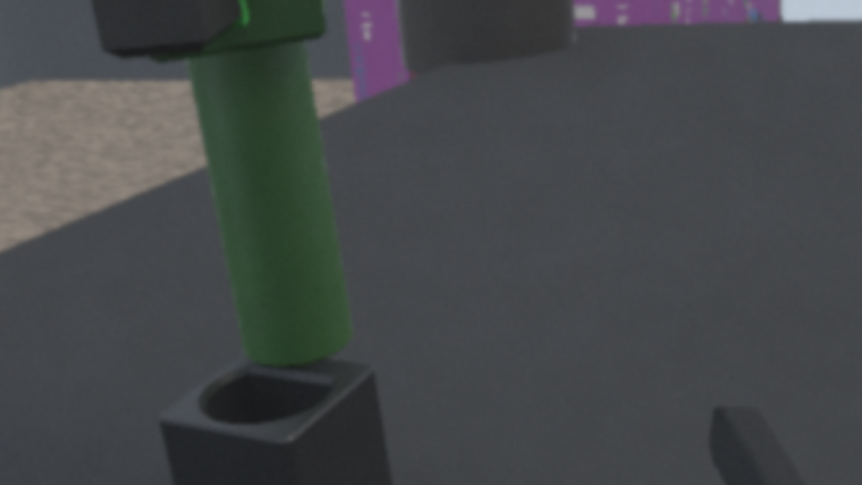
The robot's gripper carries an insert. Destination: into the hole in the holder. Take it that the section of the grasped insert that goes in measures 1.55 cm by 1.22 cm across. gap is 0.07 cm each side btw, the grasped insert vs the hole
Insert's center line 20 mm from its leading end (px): [274, 210]
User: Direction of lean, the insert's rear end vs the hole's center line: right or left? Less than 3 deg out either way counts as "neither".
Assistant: neither
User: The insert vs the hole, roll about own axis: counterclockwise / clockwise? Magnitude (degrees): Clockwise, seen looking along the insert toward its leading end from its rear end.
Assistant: 34 deg counterclockwise
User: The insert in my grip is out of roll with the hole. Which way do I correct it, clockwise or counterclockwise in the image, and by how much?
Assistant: Clockwise, by 34°.
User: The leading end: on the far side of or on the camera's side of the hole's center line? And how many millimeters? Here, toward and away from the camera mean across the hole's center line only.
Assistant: 12 mm to the far side
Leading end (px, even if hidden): [299, 344]
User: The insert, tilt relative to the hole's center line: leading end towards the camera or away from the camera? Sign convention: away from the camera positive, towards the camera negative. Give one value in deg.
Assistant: 0
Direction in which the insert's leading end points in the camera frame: [0.14, 0.91, 0.39]
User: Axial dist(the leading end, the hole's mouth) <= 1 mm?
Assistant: Yes
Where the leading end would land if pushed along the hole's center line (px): [299, 346]
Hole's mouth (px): [266, 390]
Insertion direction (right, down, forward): [0.15, 0.91, 0.39]
